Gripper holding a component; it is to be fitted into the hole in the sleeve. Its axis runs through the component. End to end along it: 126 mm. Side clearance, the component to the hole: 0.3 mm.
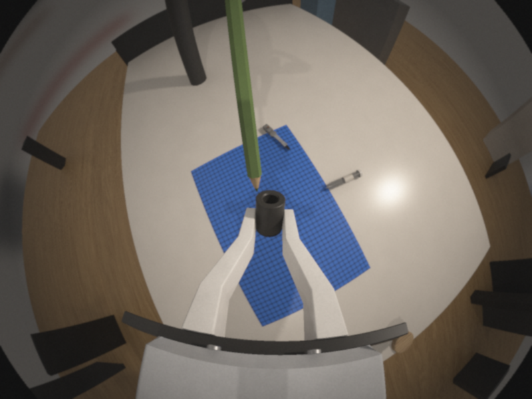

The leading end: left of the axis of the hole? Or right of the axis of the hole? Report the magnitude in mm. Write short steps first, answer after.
Leading end at [256, 191], hole at [270, 198]
Gap along the axis ≈ 0.6 mm
Pushed straight in, it lands at [256, 192]
Its miss has a component of 13.8 px left
Scale that way ≈ 1.78 px/mm
Offset = 13.8 / 1.78 = 7.8 mm
Final answer: 7.8 mm left
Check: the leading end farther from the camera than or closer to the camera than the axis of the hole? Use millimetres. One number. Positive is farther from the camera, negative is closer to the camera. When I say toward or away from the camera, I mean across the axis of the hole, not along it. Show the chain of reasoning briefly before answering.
Leading end at [256, 191], hole at [270, 198]
Gap along the axis ≈ 0.6 mm
Pushed straight in, it lands at [256, 192]
Its miss has a component of 5.6 px farther from the camera
Scale that way ≈ 1.06 px/mm
Offset = 5.6 / 1.06 = 5.3 mm
Final answer: 5.3
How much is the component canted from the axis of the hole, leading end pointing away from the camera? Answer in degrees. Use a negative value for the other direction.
-8
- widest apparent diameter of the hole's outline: 16 px
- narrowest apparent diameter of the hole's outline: 9 px
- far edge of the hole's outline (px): [270, 193]
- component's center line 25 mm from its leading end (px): [251, 148]
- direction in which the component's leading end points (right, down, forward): [0.10, 0.87, 0.49]
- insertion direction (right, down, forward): [-0.03, 0.79, 0.62]
